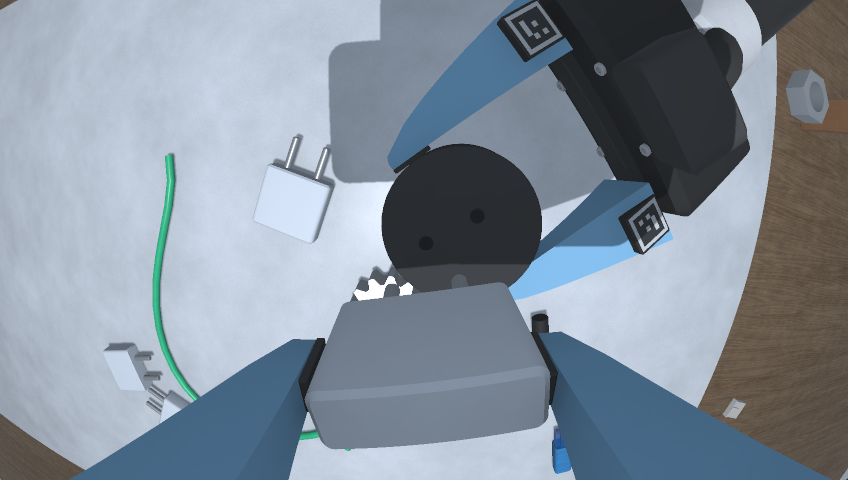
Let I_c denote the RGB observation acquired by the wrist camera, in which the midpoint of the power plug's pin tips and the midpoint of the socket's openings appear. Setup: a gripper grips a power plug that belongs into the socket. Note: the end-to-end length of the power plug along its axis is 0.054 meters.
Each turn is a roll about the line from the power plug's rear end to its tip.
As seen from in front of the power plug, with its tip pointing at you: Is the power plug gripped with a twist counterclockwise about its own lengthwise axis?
No
